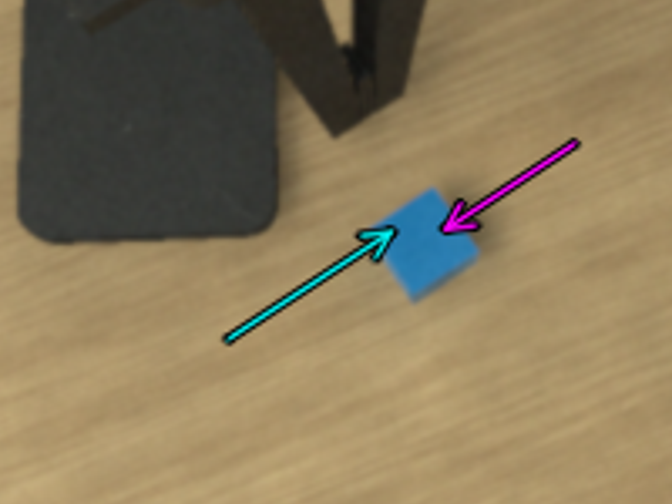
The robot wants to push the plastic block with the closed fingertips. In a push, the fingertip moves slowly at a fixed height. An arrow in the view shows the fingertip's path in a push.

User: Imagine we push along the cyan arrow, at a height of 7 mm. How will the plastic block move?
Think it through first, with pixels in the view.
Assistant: The push goes from (228, 339) to (390, 232).
In the view, it goes mostly right.
The center of mass is at (423, 246).
The push's line passes above the center of mass.
Pushing right, above the center of mass, turns it clockwise.
Answer: It slides, and turns clockwise by about 40° (seen from above).
